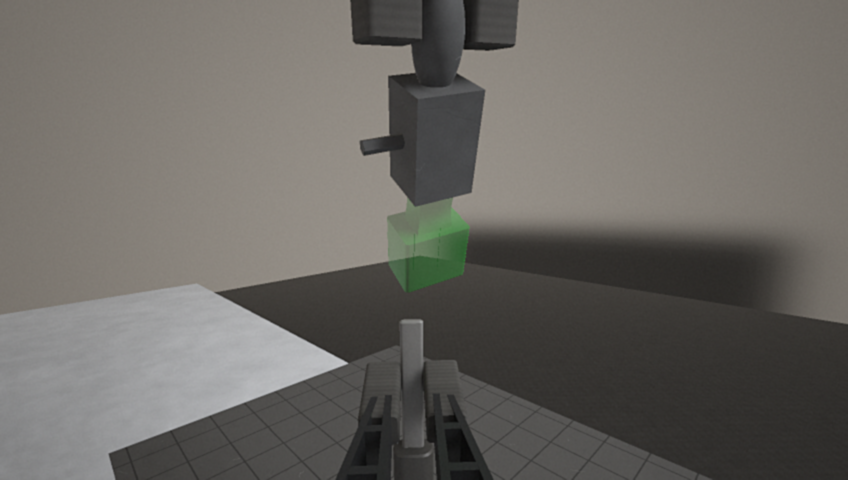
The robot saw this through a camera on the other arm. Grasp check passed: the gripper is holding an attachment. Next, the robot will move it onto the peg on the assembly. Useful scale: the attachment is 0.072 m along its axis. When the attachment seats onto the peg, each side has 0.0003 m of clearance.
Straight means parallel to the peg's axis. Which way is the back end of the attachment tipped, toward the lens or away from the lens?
Toward the lens
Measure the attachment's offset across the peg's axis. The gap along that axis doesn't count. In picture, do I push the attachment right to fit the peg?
No
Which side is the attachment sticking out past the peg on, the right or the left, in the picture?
right
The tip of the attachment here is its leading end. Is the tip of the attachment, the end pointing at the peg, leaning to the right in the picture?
No
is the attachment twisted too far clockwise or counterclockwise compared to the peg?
counterclockwise
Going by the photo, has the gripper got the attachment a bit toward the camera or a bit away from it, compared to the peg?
A bit away from the camera, 1.3 mm.
